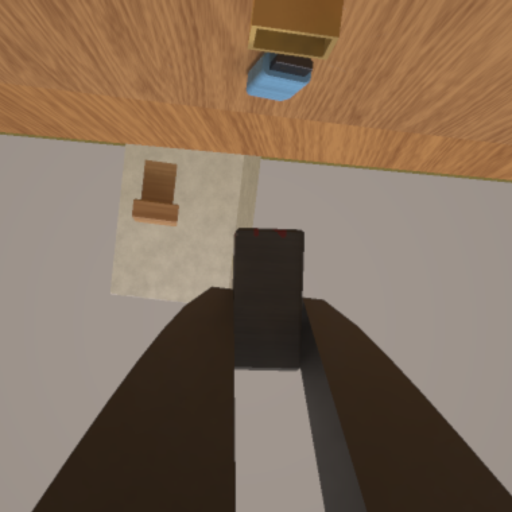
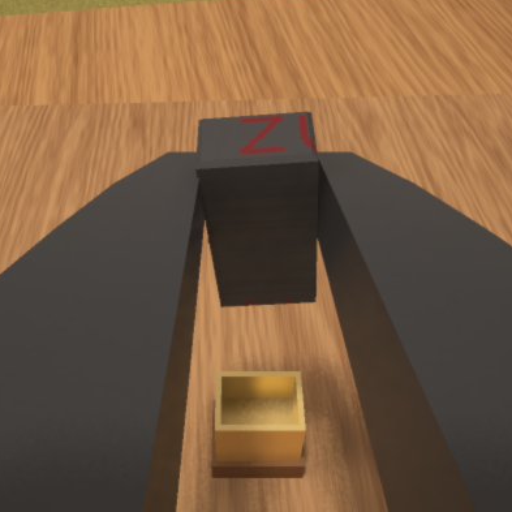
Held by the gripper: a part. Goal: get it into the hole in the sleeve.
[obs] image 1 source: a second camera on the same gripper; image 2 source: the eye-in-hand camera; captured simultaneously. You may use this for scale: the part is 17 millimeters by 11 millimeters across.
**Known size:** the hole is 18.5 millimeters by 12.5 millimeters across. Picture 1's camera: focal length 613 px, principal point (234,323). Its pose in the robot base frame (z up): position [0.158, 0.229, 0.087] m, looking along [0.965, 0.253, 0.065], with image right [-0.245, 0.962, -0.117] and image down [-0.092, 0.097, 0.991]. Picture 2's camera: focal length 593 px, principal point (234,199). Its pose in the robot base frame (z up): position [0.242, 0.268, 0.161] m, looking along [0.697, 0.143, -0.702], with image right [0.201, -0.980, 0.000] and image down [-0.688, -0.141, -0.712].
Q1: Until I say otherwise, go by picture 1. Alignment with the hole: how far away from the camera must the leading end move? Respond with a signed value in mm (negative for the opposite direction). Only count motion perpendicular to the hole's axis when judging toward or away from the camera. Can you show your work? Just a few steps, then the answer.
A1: Picture 1: leading end at (268,230), hole at (291,43)
Picture 2: leading end at (267,282), hole at (259,399)
Let g be the gap along the axis, d the offset away from picture 1's camera, and s the offset to the right in picture 1
s ≈ -0.1 mm
In picture 1 it looks 43.6 mm out along the axis: 0.93 g + 0.36 d = 43.6
In picture 2 it looks 20.8 mm out along the axis: 0.45 g + 0.88 d - 0.16 s = 20.8
Solving: g = 47.1 mm, d = -0.4 mm
Final answer: 0.4
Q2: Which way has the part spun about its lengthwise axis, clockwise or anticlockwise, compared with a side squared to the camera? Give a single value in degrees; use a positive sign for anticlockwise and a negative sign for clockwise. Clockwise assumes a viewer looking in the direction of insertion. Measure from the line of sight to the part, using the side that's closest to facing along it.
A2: -6
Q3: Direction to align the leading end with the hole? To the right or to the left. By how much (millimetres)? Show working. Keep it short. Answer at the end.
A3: Leading end at (268,230), hole at (291,43)
Gap along the axis ≈ 47.0 mm
Pushed straight in, it lands at (291,42)
Its miss has a component of 0.2 px to the left
Scale that way ≈ 3.99 px/mm
Offset = 0.2 / 3.99 = 0.1 mm
Final answer: right, 0.1 mm
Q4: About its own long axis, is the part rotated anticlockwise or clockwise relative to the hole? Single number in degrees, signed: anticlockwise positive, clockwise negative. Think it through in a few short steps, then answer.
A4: Across its leading end, its midline runs from (238,229) to (298,231)
Matched to the hole, that would run from (238,229) to (298,231)
So it's rolled about 0°
Final answer: 0
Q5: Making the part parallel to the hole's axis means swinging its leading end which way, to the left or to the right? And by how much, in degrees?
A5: right, 5 degrees
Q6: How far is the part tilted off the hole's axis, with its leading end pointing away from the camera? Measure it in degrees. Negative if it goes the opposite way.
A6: 1
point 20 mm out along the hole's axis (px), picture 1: (281,124)
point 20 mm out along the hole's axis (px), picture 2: (261,356)
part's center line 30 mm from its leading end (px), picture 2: (257,163)
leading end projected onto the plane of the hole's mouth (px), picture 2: (259,401)
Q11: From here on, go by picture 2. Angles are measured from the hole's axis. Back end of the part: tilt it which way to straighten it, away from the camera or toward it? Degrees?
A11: Away from the camera, 2°
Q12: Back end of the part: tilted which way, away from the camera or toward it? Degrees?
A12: Toward the camera, 2°
